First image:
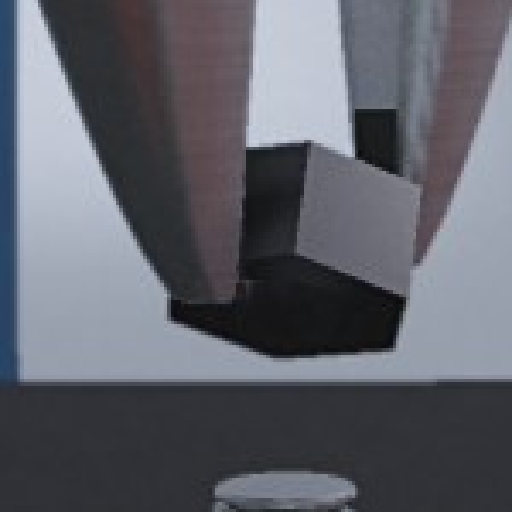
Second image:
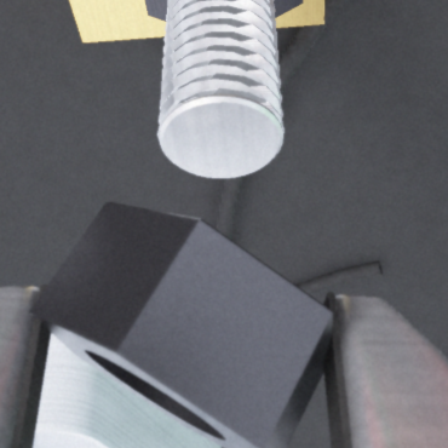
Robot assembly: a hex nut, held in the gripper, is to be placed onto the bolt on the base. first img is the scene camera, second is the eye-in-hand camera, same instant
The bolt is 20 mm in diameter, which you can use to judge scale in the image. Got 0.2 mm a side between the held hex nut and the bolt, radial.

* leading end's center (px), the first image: [285, 310]
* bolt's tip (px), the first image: [285, 485]
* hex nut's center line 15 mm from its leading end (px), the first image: [298, 212]
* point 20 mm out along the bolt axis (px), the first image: [285, 340]
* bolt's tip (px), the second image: [221, 142]
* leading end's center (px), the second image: [221, 279]
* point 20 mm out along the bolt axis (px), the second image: [221, 253]
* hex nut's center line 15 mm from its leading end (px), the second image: [162, 380]
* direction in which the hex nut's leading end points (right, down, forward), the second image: [0.50, -0.77, 0.39]
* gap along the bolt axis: 24.0 mm
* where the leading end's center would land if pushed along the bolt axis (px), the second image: [221, 142]
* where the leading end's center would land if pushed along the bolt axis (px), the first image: [285, 485]
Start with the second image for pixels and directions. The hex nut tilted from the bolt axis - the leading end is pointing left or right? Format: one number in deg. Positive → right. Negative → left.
30
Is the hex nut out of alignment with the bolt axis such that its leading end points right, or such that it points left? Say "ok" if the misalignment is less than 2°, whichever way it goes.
right
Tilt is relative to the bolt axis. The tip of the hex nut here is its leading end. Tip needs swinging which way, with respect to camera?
Away from the camera.
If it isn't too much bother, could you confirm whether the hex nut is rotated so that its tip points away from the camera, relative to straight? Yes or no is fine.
No
